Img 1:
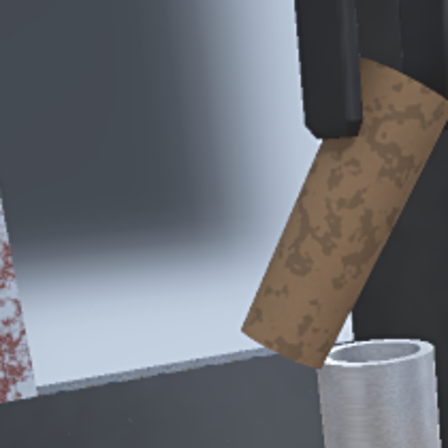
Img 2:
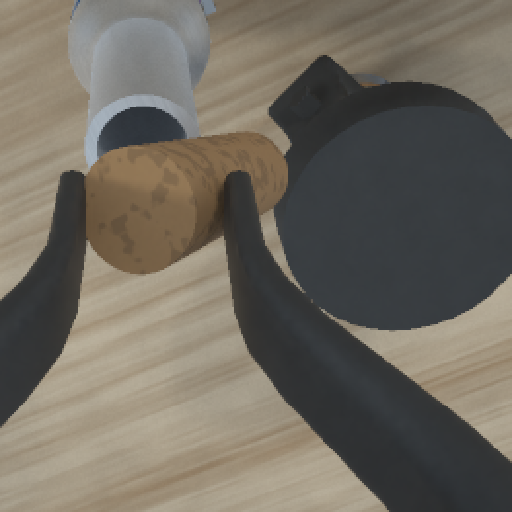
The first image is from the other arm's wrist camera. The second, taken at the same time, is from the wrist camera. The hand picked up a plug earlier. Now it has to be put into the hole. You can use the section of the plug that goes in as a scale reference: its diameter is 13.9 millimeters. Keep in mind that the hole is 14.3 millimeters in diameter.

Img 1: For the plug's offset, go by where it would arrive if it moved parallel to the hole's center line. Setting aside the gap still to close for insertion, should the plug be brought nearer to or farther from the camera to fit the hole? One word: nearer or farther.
farther
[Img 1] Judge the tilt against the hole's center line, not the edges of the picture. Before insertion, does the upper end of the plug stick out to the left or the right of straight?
right
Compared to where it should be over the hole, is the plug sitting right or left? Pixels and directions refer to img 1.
left
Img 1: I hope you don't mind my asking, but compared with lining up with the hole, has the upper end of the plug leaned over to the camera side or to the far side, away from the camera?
Far side
